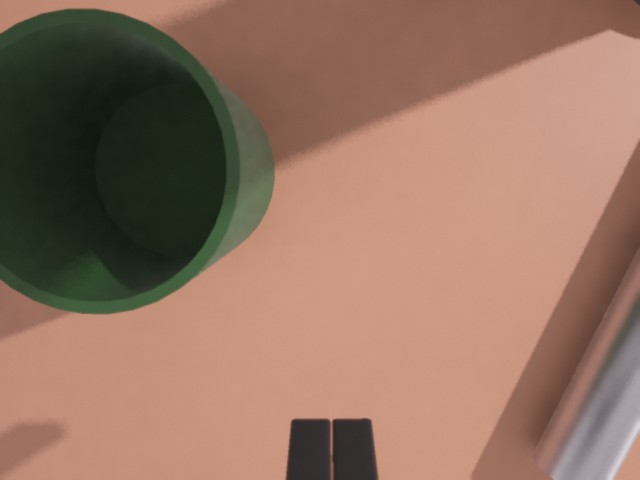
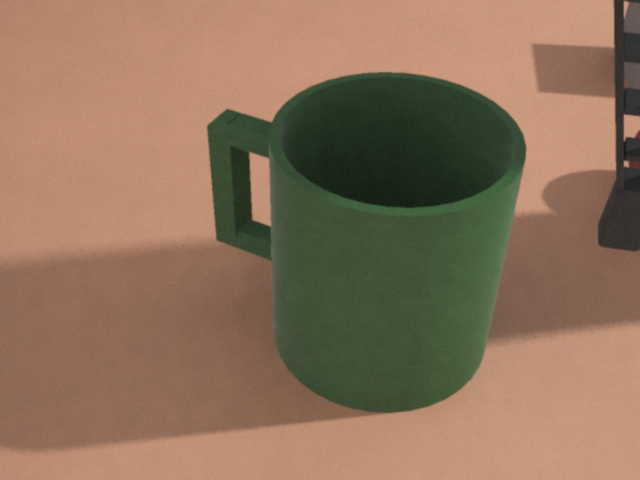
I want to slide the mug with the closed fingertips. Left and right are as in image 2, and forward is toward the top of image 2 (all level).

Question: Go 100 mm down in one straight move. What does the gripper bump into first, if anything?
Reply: Nothing
